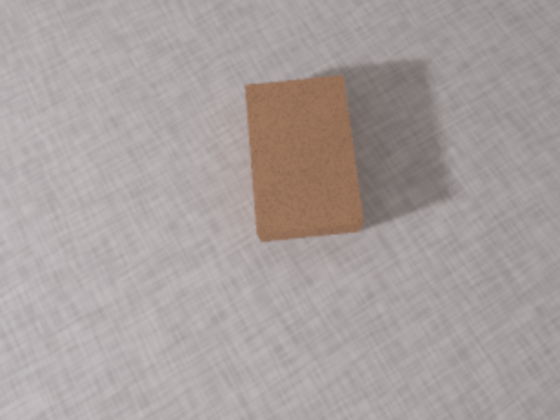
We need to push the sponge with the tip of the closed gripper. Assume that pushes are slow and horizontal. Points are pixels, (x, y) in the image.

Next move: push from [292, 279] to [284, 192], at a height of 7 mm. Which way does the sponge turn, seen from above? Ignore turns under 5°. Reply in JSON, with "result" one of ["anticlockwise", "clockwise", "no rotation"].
{"result": "clockwise"}

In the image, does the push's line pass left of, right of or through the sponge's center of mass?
Left of it

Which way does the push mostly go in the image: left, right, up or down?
up
